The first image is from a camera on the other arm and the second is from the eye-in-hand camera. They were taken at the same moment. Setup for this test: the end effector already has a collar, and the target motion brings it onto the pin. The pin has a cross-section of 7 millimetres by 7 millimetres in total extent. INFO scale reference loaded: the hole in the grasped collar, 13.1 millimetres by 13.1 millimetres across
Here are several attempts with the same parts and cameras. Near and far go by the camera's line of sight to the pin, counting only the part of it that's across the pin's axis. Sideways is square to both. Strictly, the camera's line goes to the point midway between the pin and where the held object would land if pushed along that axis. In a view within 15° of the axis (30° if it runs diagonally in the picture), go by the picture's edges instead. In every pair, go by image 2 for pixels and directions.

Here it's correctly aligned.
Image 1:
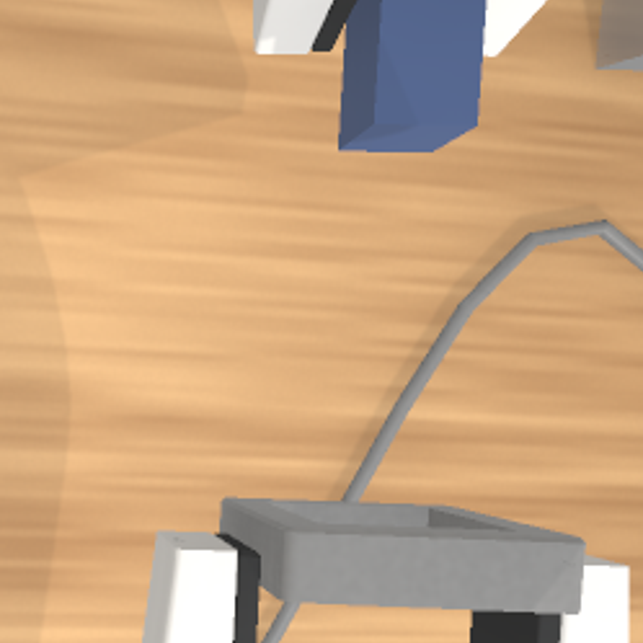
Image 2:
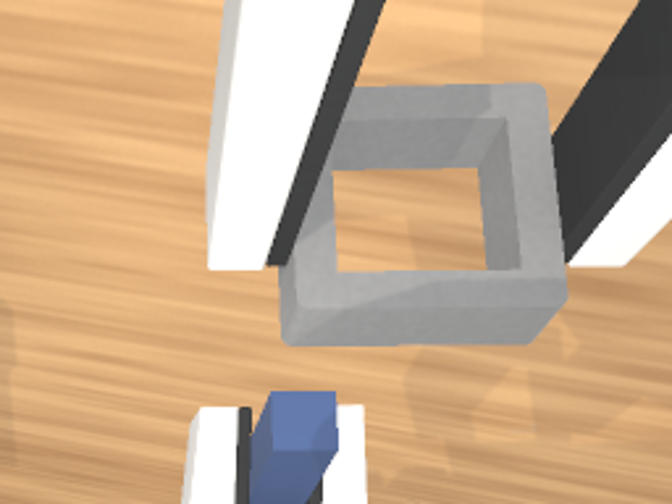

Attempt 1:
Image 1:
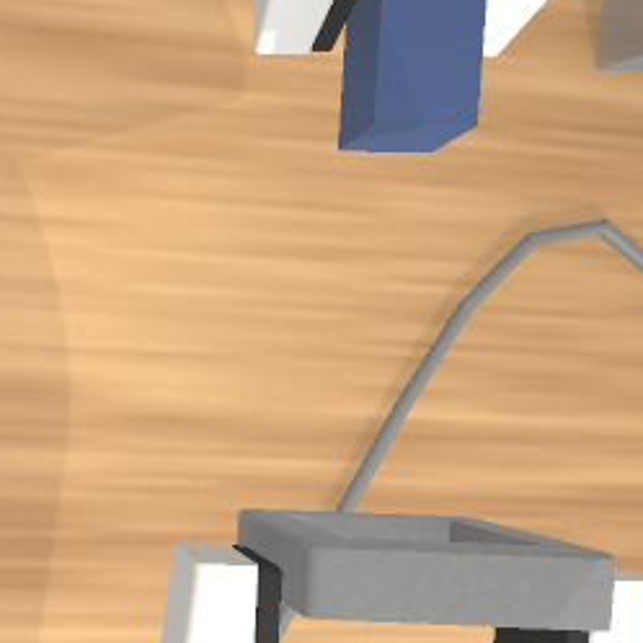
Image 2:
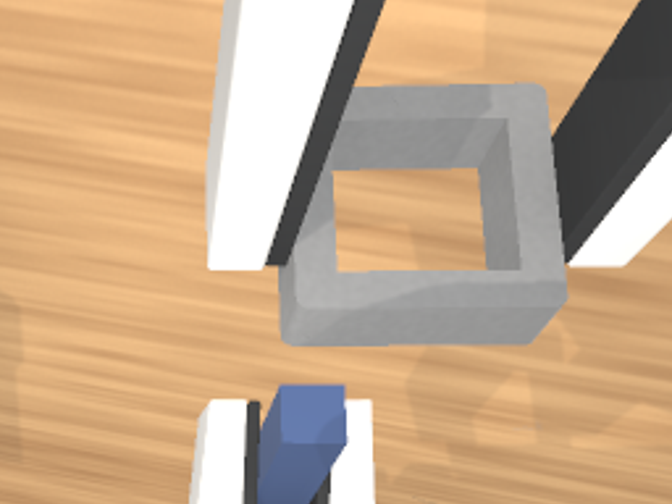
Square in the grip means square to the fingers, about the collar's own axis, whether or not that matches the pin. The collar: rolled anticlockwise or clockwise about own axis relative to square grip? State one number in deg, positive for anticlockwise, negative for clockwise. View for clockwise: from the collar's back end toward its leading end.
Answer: 0

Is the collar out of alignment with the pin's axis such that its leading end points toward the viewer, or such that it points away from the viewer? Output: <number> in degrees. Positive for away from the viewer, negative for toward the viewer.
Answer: 0

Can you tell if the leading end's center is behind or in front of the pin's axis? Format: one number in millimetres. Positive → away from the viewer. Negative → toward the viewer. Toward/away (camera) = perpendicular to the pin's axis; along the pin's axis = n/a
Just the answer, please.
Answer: -2

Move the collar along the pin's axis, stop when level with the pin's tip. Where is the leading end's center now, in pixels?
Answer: [302, 423]

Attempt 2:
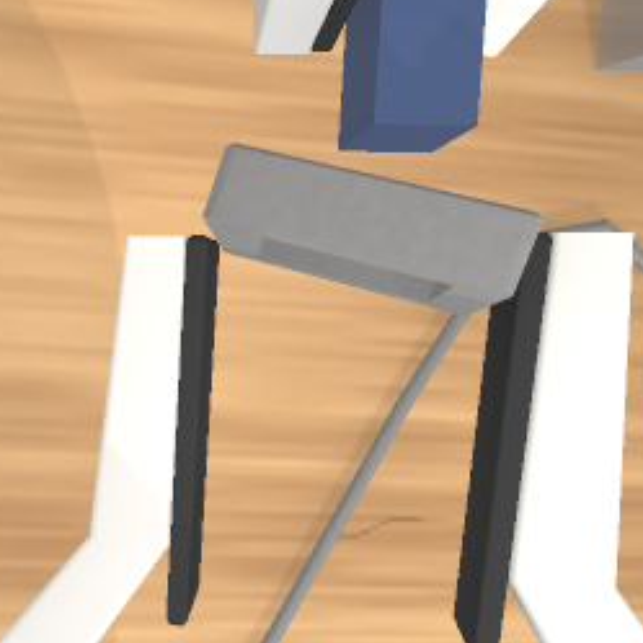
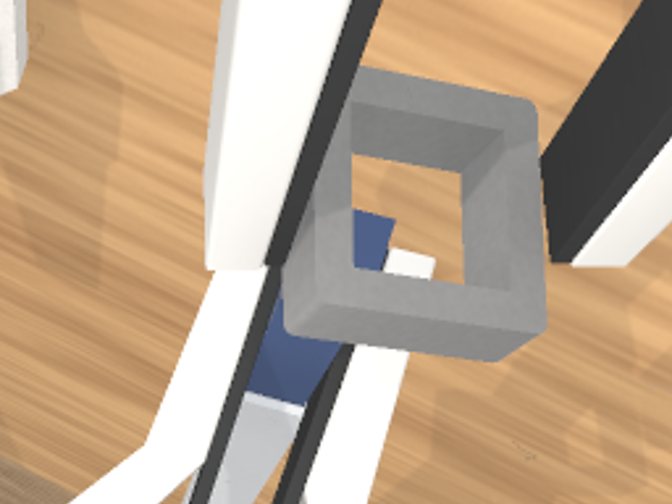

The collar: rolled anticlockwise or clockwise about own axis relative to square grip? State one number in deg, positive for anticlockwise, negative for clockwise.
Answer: 0

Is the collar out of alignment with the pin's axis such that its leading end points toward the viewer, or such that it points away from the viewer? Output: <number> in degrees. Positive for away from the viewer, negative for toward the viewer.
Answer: -9

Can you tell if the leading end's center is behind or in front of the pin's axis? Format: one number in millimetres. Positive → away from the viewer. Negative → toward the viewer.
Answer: -1

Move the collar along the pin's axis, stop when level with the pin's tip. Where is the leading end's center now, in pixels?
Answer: [370, 271]

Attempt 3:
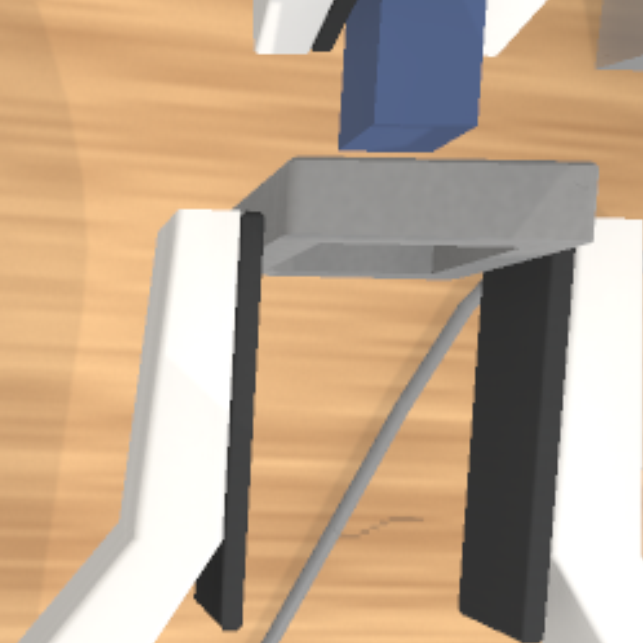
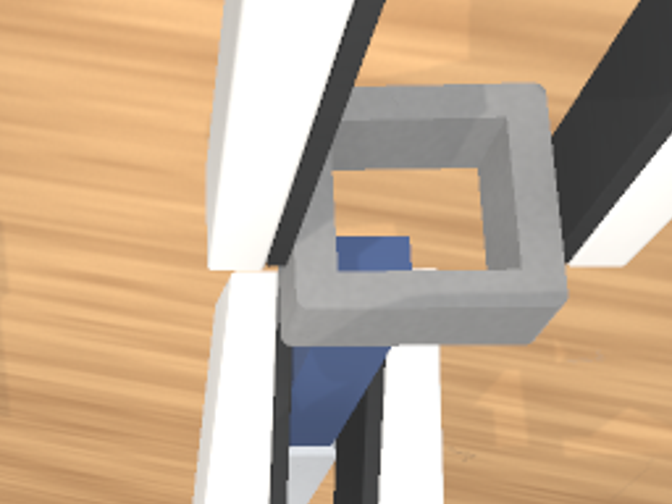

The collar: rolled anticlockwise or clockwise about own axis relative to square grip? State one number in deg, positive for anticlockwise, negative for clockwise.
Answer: 0

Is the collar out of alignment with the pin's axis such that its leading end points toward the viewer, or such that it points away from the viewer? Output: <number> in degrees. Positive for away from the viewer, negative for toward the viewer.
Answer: 0

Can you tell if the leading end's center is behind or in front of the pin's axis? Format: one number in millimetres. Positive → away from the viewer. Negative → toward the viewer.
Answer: 1

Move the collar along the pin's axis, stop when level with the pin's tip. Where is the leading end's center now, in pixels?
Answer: [382, 271]

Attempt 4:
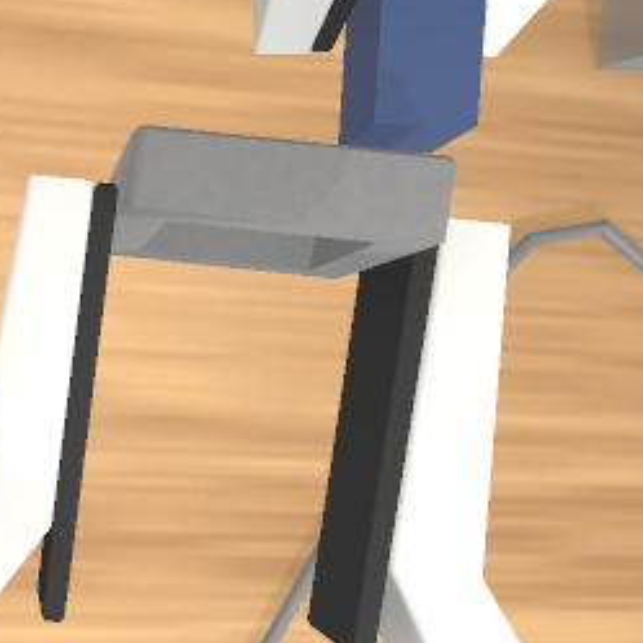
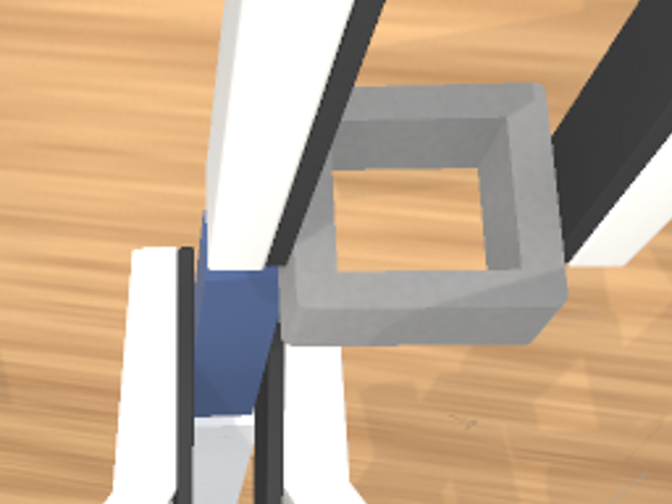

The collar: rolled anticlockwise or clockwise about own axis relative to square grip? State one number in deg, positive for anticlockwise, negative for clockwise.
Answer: 0

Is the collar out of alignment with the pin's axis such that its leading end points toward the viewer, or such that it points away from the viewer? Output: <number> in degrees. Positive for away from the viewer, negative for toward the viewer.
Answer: -2

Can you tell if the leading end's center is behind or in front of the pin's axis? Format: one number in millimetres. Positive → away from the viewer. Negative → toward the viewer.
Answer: 0

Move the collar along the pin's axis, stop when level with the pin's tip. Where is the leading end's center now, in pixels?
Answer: [386, 271]
